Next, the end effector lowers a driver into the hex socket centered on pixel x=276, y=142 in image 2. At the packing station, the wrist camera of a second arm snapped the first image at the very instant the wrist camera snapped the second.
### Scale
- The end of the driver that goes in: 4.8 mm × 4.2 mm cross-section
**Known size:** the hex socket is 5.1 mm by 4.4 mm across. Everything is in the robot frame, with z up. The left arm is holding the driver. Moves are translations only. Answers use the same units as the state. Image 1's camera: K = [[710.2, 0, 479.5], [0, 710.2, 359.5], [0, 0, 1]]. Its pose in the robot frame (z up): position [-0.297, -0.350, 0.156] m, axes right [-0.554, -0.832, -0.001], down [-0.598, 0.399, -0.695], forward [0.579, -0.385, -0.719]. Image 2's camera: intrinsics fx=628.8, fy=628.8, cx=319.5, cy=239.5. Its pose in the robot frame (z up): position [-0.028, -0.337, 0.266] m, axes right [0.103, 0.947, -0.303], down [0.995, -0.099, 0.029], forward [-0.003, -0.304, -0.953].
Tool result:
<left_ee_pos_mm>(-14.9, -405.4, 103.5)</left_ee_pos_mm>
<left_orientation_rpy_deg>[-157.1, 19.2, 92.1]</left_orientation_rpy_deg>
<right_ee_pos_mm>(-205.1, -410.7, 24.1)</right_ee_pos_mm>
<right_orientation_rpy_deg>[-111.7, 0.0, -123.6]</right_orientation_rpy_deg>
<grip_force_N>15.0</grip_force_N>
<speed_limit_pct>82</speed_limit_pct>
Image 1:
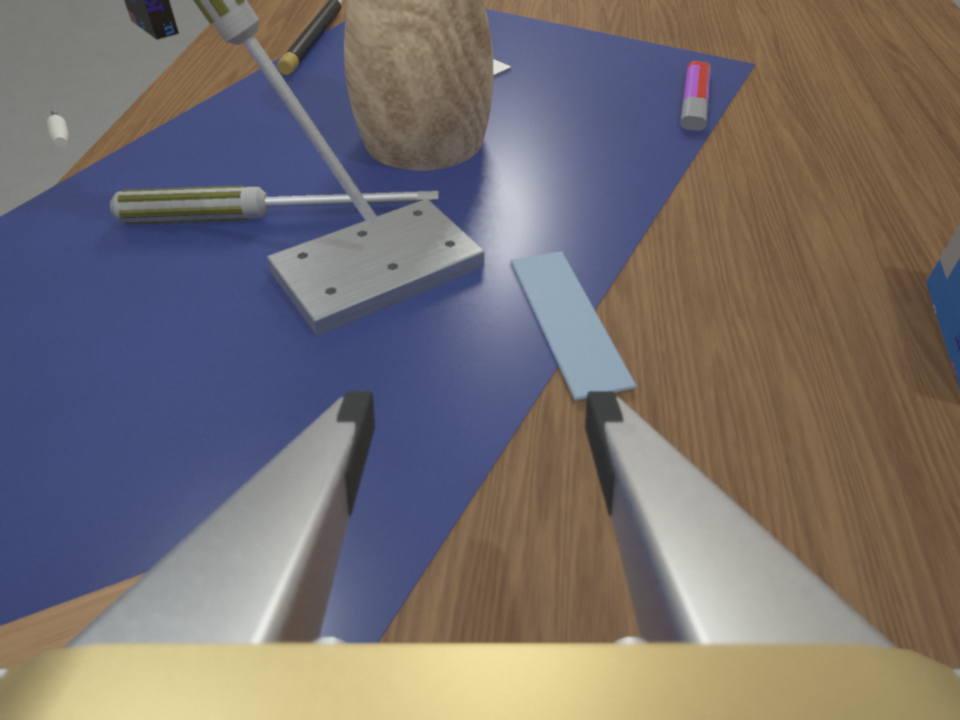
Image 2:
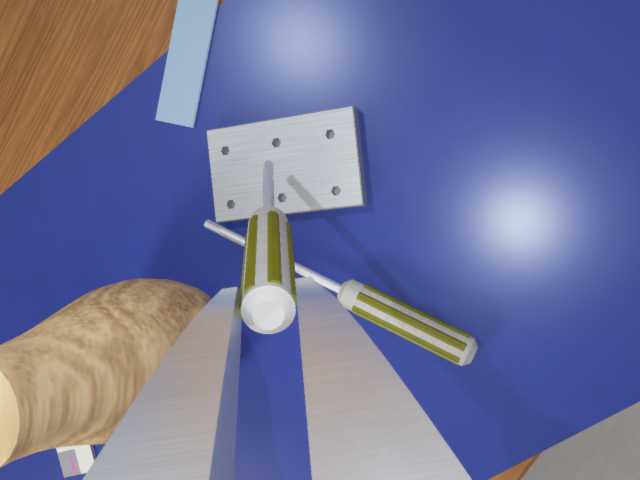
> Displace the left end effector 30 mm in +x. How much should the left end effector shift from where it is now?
(30.0, 0.0, 0.0)
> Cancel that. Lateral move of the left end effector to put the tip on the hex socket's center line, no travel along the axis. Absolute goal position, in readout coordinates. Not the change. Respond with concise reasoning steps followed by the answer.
Now at (-14.9, -405.4, 103.5)
Move by (-12.4, -0.5, 0.0)
x: -14.9 - 12.4 = -27.3
y: -405.4 - 0.5 = -405.9
z: 103.5 + 0.0 = 103.5
Answer: (-27.3, -405.9, 103.5)
